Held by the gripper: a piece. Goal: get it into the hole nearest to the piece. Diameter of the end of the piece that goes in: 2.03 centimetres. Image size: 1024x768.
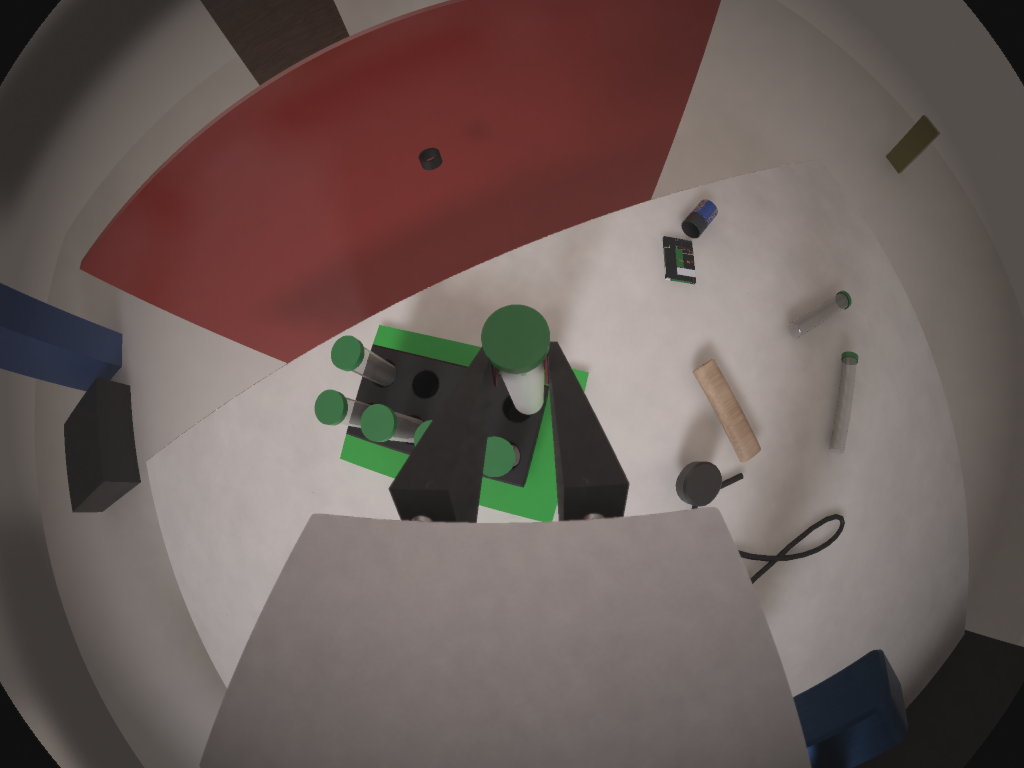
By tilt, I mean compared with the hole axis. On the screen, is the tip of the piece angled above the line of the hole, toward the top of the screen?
No

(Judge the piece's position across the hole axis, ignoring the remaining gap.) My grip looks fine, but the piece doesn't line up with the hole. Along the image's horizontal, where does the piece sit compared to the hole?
To the right of it.

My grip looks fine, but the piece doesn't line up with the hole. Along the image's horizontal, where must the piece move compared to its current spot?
To the left of it.

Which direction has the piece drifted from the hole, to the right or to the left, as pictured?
It has drifted to the right.
